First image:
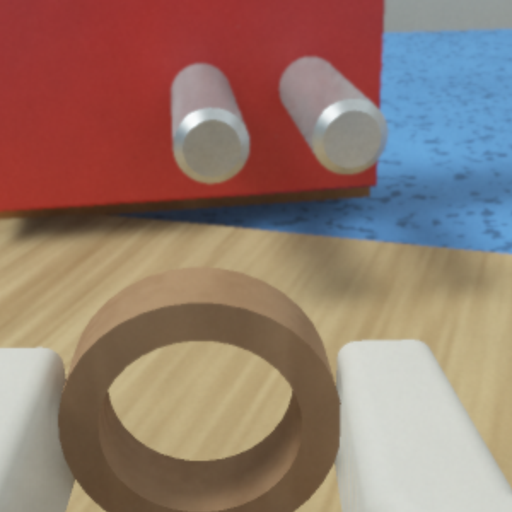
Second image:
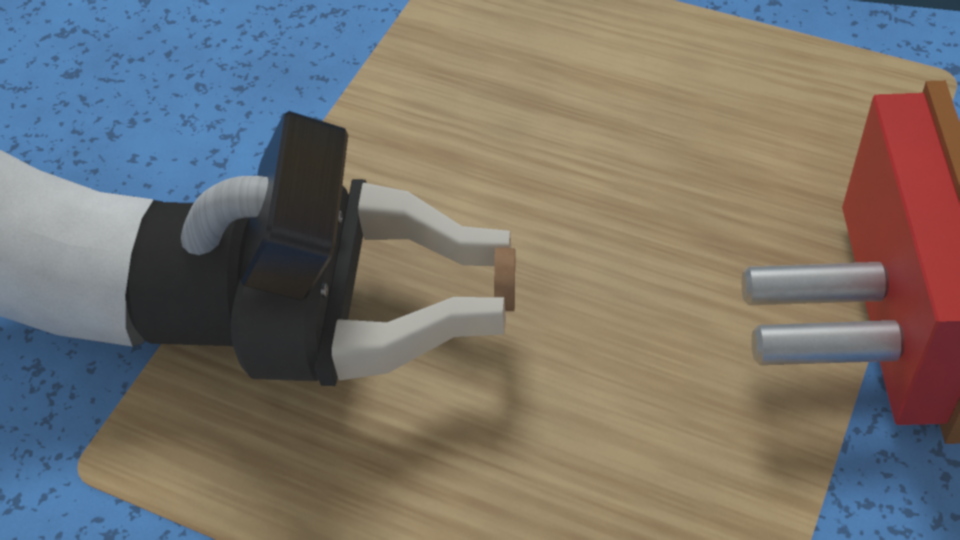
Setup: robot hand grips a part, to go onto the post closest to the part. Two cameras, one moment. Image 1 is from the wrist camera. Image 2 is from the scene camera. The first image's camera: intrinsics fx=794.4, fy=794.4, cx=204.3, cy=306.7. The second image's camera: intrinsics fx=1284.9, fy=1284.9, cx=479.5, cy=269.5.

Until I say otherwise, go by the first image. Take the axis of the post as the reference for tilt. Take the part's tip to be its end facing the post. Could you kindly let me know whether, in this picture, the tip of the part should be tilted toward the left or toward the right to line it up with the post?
The tip should be tilted toward the left.

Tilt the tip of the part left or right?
Left

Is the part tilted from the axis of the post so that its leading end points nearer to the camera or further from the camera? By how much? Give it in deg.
1° further

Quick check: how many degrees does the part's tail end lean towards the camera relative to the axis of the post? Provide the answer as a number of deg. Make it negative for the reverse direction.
+1

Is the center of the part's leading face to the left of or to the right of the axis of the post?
left

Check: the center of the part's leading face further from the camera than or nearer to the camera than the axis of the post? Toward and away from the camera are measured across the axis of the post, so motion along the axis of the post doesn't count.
nearer

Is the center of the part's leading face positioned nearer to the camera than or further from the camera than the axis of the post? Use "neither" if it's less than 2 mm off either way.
neither
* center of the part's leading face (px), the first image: (200, 384)
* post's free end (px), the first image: (212, 148)
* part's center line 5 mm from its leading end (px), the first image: (200, 415)
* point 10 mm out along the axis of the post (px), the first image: (215, 164)
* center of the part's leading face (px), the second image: (515, 279)
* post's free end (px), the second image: (743, 286)
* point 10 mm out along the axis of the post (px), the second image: (716, 287)
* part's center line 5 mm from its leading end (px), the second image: (501, 279)
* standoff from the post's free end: 82.9 mm
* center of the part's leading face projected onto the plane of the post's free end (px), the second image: (742, 272)
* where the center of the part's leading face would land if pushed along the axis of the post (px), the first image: (181, 144)
